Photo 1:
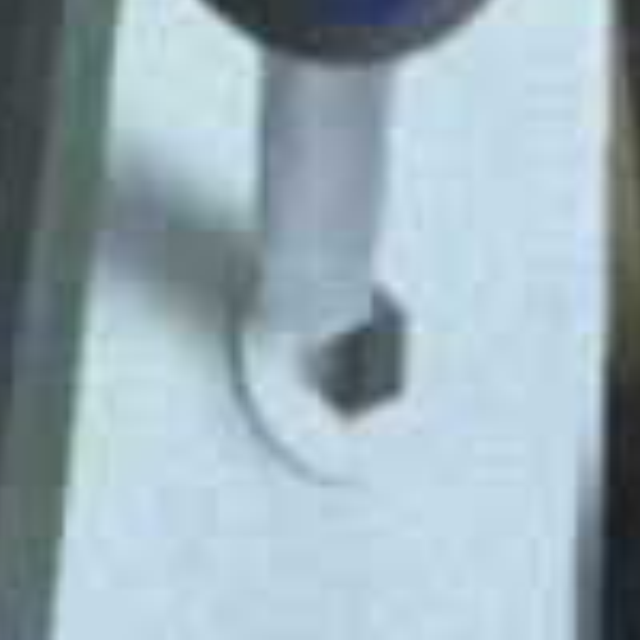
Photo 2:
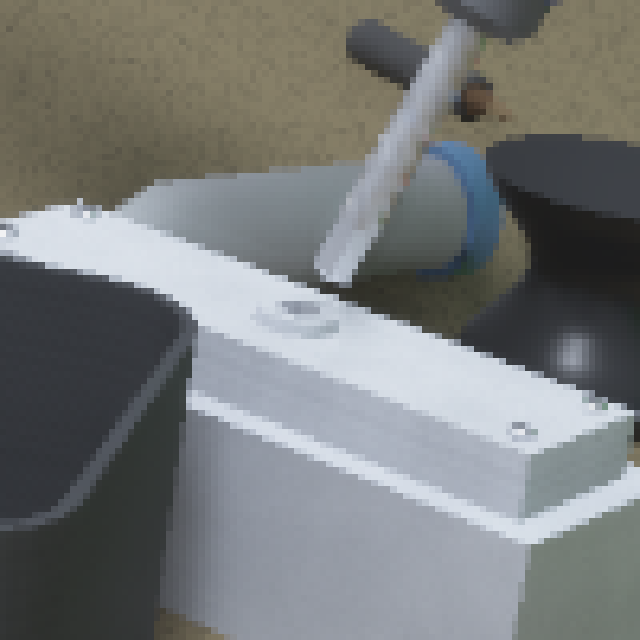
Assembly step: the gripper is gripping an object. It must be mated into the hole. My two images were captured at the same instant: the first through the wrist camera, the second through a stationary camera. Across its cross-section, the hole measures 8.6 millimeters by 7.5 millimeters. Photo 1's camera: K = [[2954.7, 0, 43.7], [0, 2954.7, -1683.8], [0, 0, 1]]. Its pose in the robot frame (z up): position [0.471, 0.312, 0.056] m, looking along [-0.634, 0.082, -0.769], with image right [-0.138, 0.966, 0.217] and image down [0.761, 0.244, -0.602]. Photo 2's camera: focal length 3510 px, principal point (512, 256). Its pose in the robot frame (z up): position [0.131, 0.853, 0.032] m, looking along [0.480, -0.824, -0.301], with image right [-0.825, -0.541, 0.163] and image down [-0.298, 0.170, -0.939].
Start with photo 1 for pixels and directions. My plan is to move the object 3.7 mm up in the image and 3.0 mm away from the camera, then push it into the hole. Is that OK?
No. That move goes the wrong way. Tilt the object's rear end 19° down in the image and 11° away from the camera, pivoting on its tip. Move the object 3.7 mm down in the image and 3.0 mm away from the camera. Then push it straight in.
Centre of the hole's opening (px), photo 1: (350, 342)
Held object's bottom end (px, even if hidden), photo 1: (317, 279)
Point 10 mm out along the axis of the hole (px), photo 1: (398, 330)
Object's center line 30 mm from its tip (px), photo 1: (327, 61)
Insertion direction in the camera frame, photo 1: [-0.22, 0.60, 0.77]
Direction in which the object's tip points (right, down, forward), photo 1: [0.04, 0.81, 0.59]
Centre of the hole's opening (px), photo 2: (299, 307)
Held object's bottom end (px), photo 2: (328, 275)
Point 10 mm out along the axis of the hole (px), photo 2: (307, 252)
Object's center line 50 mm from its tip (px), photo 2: (473, 23)
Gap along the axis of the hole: 5.8 mm
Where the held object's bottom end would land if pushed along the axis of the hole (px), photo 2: (323, 307)
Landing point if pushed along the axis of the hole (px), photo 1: (291, 287)
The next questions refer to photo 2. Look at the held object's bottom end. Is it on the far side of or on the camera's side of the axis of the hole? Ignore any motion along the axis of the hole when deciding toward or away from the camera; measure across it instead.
Far side
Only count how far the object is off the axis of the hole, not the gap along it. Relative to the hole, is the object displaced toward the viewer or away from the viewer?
Away from the viewer
